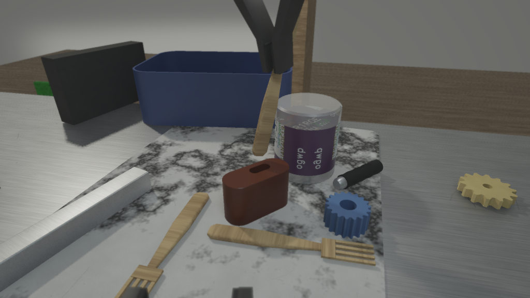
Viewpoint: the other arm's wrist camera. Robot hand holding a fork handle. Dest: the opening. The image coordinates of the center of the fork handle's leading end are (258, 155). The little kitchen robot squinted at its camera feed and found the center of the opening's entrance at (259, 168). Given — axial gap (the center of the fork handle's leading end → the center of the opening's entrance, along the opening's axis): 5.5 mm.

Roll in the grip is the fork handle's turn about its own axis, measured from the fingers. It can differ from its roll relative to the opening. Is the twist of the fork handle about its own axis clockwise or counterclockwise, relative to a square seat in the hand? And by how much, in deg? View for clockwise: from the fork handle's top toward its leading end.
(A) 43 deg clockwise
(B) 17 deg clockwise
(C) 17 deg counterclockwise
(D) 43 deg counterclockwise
B
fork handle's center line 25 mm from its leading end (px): (264, 128)
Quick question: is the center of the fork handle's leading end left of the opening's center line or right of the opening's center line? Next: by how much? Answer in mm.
1 mm left
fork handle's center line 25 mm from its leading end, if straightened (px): (258, 129)
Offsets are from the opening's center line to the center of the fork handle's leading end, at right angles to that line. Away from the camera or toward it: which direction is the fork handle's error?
Away from the camera.
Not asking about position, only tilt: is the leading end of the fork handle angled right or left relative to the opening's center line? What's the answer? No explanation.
left
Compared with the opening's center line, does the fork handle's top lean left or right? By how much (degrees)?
13 deg right
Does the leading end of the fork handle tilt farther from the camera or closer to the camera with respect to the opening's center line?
closer
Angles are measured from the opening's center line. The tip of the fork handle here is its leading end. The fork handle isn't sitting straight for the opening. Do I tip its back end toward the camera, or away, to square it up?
Toward
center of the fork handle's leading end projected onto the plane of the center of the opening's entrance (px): (258, 160)
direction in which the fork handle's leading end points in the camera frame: [-0.22, 0.94, 0.25]
